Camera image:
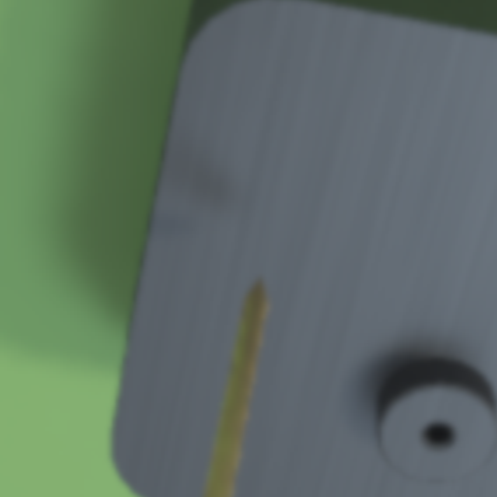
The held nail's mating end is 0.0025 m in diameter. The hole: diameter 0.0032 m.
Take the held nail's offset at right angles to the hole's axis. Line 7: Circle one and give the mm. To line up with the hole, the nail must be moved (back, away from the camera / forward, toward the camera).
Back, away from the camera, 23.1 mm

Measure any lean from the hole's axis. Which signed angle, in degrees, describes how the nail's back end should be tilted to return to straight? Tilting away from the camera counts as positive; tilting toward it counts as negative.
-6.7°

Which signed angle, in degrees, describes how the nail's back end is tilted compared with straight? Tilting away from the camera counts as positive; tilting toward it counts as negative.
+6.7°

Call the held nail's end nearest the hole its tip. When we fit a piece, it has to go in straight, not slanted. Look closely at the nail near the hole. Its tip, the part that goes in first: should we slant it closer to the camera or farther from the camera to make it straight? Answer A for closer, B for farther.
B

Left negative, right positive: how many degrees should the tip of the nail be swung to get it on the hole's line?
-5.4°

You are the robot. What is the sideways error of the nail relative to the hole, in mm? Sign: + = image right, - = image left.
-19.0 mm

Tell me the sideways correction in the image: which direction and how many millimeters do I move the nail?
Right, 19.0 mm

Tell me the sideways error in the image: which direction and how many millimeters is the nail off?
Left, 19.0 mm
